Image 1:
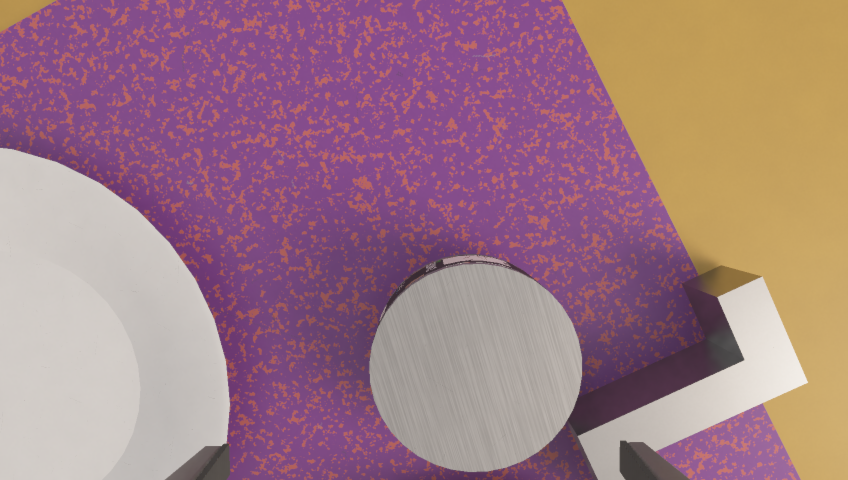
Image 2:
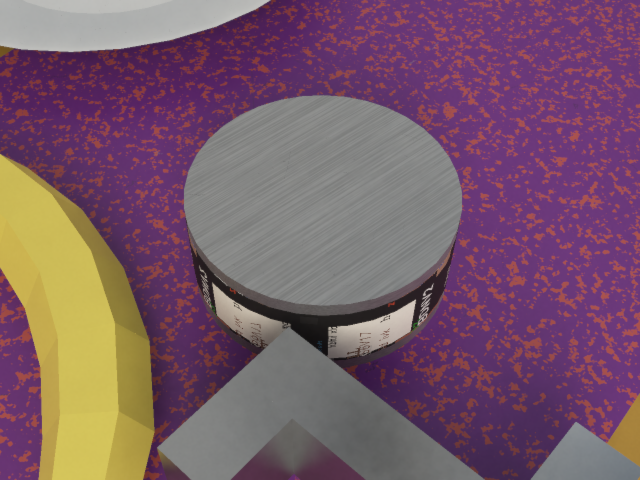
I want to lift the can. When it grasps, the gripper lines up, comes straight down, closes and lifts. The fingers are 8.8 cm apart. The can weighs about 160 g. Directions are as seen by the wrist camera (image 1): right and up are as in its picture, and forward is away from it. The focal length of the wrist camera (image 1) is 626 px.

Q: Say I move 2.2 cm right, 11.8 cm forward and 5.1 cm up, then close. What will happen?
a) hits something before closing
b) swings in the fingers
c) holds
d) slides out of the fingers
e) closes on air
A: e
